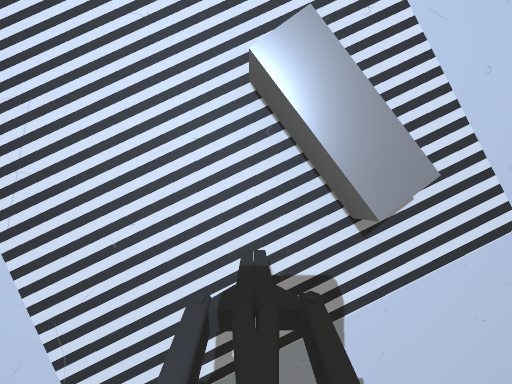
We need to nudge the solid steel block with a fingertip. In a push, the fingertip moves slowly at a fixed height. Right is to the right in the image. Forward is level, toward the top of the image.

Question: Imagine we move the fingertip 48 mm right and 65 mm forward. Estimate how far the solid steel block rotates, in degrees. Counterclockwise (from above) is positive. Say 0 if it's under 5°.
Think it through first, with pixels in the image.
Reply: The push goes from (253, 259) to (354, 119).
In the image, it goes mostly up.
The center of mass is at (333, 122). Projected to the push's height, it's at (340, 115).
The push's line passes right of the center of mass.
Pushing up, right of the center of mass, turns it counterclockwise.
Answer: 22

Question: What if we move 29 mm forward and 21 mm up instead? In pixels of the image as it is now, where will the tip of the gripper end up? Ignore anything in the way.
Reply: (254, 194)

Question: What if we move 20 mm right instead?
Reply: (295, 259)
